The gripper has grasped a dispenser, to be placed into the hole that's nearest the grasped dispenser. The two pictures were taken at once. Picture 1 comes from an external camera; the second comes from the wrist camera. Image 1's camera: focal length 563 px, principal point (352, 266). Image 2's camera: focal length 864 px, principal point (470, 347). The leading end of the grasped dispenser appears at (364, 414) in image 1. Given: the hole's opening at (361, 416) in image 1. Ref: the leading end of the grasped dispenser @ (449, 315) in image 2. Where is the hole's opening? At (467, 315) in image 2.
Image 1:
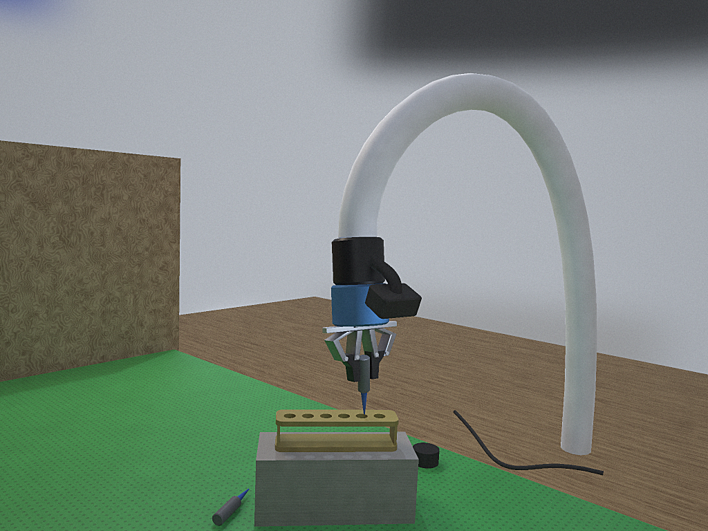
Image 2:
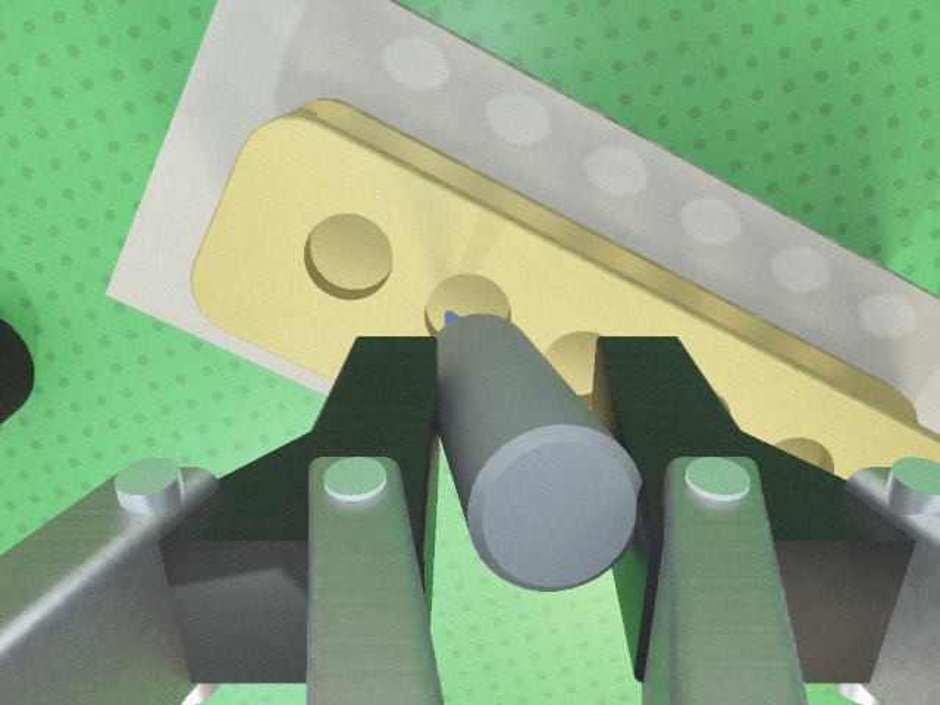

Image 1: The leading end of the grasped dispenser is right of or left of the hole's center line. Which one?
Right
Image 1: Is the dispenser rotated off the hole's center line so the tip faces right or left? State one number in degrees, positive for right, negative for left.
3
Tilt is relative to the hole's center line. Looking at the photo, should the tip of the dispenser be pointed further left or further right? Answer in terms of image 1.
It should be pointed further left.
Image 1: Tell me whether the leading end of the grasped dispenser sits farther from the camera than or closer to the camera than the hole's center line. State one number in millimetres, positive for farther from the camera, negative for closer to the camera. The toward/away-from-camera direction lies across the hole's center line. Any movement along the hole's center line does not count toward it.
1
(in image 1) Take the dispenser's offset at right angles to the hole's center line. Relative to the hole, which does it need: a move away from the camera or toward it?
toward
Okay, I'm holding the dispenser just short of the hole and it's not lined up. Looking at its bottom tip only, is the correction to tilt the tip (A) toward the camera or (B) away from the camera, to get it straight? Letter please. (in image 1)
A
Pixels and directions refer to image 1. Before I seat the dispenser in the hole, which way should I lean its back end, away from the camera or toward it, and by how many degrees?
Away from the camera, by 9 degrees.
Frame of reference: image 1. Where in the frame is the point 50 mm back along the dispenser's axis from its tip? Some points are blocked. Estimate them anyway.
(363, 374)
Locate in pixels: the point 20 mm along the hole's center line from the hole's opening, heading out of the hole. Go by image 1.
(362, 399)
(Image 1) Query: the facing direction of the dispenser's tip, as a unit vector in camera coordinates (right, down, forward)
[0.02, 0.96, 0.27]
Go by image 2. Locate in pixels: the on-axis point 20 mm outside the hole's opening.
(467, 360)
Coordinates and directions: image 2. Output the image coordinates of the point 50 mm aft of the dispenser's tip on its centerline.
(507, 420)
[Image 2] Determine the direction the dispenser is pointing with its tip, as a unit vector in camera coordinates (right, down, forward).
[-0.14, -0.25, 0.96]
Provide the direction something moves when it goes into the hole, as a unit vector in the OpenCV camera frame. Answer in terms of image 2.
[0.00, -0.35, 0.94]
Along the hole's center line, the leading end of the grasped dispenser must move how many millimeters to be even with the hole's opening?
2 mm
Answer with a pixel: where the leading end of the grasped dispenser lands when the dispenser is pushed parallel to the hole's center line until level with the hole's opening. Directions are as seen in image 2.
(449, 310)
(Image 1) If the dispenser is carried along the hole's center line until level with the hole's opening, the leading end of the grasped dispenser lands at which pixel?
(364, 415)
